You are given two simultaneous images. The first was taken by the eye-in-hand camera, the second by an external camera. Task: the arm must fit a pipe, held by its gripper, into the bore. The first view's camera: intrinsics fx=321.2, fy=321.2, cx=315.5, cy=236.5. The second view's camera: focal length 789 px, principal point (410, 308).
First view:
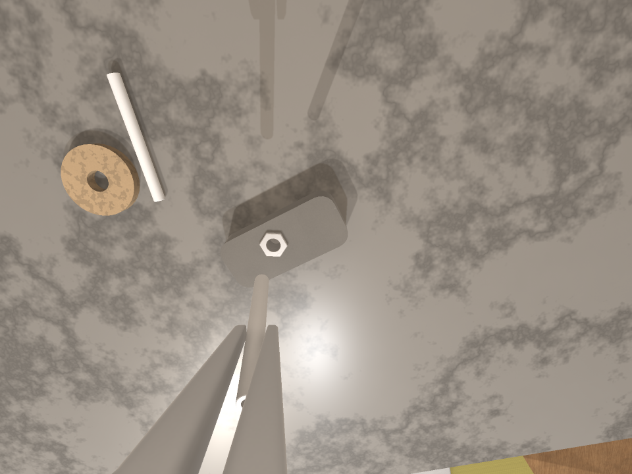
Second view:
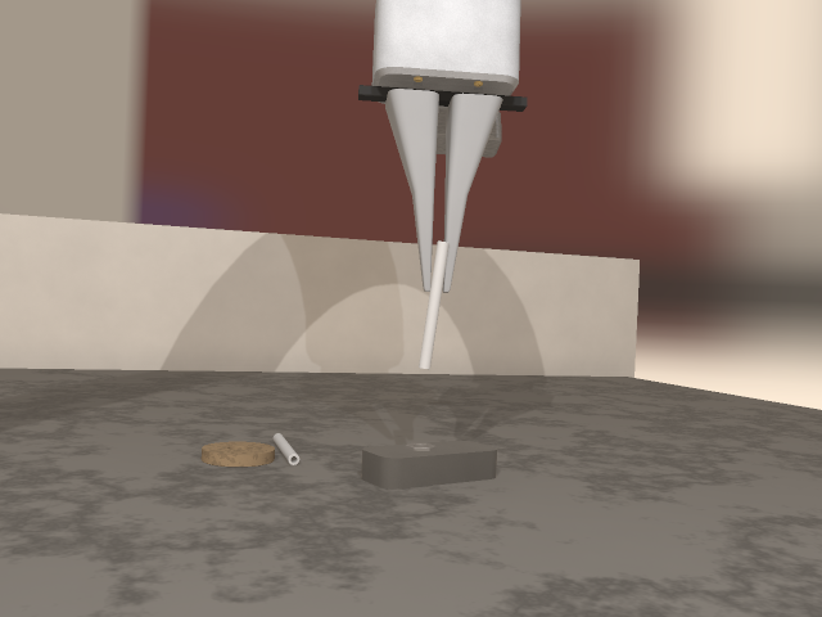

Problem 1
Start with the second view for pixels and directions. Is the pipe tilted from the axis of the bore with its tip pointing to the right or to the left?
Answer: left

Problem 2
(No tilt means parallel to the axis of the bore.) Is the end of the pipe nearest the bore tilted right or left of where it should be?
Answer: left

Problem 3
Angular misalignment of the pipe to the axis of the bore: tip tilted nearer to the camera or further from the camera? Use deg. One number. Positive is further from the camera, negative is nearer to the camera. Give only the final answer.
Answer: -1
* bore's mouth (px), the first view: (273, 245)
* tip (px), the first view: (261, 280)
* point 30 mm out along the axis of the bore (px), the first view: (266, 266)
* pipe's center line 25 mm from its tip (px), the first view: (258, 308)
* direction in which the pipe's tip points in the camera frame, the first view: [-0.11, -0.34, 0.94]
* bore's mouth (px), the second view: (420, 445)
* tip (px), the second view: (424, 368)
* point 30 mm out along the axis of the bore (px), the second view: (423, 392)
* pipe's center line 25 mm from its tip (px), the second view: (430, 324)
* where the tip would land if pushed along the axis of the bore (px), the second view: (420, 445)
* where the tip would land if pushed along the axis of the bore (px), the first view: (273, 247)

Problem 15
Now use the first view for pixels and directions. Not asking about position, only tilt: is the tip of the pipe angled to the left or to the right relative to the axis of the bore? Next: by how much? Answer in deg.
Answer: 6 deg left

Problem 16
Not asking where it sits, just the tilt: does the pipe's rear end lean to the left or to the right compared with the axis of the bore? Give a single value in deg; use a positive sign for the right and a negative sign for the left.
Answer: 6
